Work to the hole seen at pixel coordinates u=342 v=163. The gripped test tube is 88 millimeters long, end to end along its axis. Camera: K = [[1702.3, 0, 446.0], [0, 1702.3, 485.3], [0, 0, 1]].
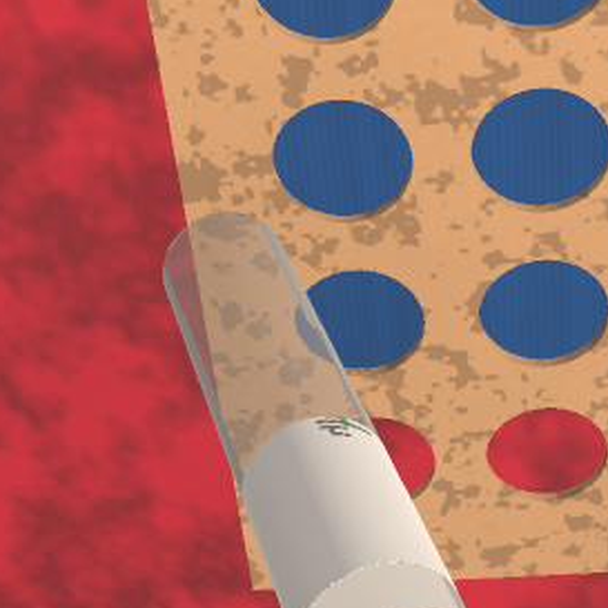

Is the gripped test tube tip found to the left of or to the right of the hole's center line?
Left

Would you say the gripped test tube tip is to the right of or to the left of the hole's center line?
Left

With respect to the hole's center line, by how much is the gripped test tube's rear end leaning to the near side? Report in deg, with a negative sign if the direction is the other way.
9

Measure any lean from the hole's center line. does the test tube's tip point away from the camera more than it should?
yes

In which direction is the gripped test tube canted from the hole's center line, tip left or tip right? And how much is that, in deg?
15 degrees left

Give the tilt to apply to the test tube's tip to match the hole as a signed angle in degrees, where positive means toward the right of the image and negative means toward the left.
+15°

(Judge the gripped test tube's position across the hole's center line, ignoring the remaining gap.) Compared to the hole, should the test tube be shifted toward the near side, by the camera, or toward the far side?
Toward the near side, 7.6 mm.

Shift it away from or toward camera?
Toward
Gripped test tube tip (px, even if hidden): (222, 265)
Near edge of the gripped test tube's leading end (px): (224, 214)
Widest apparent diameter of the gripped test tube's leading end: 111 px
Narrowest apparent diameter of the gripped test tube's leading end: 98 px
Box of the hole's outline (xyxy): [271, 99, 412, 223]
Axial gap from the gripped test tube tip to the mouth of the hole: 11.2 mm
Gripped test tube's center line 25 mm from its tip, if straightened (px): (202, 410)
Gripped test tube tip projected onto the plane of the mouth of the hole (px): (230, 209)
